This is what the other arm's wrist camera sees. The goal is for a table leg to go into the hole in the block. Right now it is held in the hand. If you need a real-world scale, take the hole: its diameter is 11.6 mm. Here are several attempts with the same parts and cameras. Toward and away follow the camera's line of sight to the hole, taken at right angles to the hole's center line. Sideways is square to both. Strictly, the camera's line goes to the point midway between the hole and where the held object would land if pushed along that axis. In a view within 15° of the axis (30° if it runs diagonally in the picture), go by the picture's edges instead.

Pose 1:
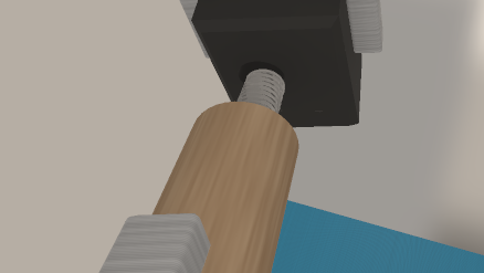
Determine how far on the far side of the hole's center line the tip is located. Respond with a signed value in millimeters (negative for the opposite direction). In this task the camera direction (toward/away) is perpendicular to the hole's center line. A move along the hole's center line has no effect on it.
0
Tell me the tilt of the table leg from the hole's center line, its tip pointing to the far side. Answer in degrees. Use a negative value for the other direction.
+15
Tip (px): (265, 84)

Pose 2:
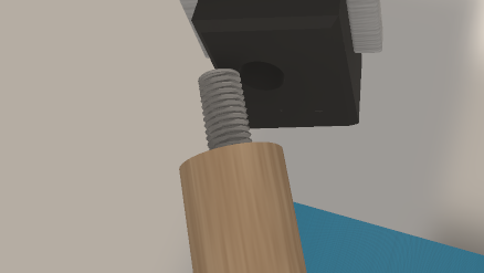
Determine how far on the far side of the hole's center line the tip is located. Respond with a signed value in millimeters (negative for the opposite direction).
0
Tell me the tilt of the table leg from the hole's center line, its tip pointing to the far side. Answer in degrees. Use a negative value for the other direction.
-11
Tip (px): (219, 76)

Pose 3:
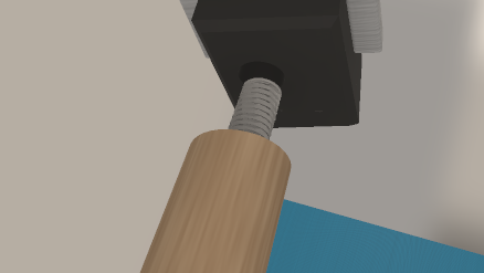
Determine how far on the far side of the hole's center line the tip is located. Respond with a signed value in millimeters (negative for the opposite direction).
+3
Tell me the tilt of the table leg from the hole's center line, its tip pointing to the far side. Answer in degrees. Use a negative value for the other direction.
+3
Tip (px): (262, 89)

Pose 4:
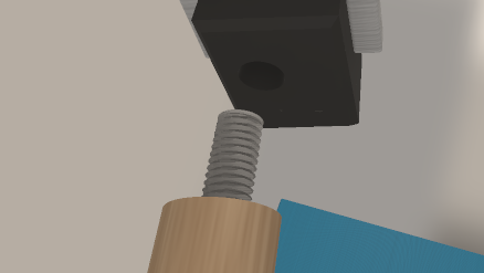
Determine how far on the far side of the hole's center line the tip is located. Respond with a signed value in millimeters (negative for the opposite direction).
-7
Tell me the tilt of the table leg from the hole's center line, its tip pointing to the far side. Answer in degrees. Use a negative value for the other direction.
-8
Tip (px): (241, 118)

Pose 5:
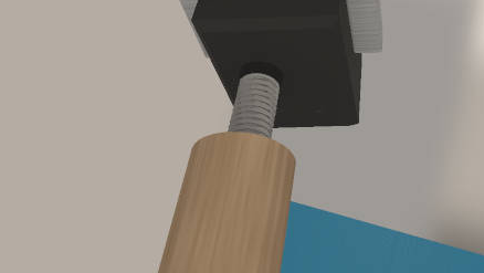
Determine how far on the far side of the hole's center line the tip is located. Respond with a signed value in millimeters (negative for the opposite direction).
0
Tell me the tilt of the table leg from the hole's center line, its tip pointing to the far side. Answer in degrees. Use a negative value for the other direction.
0
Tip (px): (259, 84)

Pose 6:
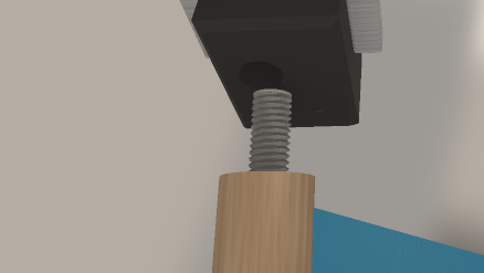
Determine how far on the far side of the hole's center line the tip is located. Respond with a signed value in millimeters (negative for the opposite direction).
+4
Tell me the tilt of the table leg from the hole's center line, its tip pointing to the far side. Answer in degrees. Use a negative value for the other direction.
-20
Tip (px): (272, 93)
